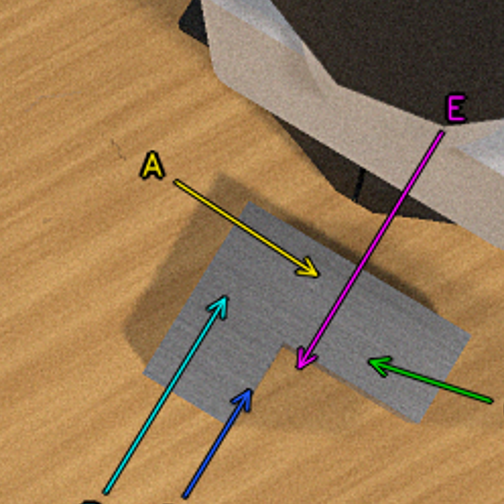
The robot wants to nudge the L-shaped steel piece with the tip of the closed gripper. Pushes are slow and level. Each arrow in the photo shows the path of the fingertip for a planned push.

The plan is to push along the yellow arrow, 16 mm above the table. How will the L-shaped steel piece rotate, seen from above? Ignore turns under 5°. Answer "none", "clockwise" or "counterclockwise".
clockwise
